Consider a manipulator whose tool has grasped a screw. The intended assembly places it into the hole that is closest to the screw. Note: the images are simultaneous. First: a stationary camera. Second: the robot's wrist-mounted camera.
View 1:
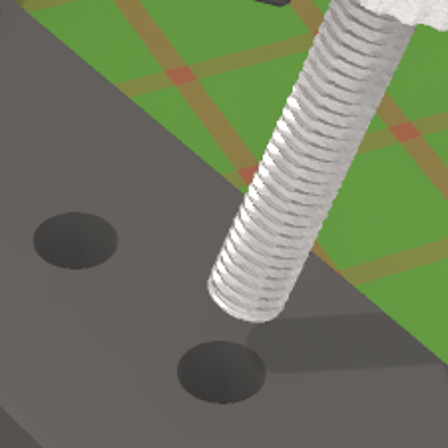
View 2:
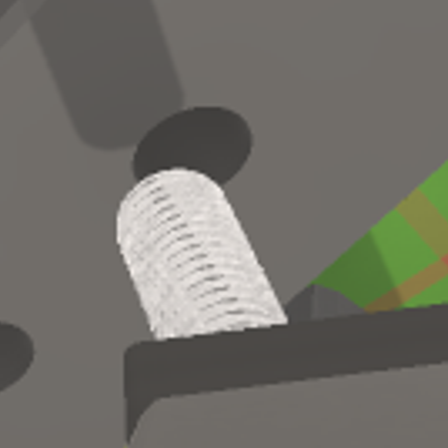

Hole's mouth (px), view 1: (221, 372)
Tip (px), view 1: (244, 296)
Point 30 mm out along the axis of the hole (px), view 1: (233, 133)
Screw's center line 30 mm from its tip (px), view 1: (355, 52)
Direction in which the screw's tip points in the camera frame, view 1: [-0.34, 0.65, 0.69]
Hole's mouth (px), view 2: (192, 154)
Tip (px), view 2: (172, 218)
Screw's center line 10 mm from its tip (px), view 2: (204, 295)
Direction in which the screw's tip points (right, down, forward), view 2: [-0.16, -0.47, 0.87]
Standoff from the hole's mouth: 7.1 mm
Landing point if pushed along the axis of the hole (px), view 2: (142, 148)
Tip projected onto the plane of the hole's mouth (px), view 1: (241, 348)

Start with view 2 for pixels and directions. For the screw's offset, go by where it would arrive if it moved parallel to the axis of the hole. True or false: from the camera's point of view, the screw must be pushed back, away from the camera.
True

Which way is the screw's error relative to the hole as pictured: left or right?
Left

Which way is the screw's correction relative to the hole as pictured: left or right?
Right

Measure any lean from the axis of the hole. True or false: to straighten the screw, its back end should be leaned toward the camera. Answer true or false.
false

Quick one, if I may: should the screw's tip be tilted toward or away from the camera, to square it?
Toward

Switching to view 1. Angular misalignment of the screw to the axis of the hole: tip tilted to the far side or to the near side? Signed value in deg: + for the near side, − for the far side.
3.2

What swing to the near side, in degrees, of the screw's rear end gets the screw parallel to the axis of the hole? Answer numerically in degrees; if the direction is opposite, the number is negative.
3.2
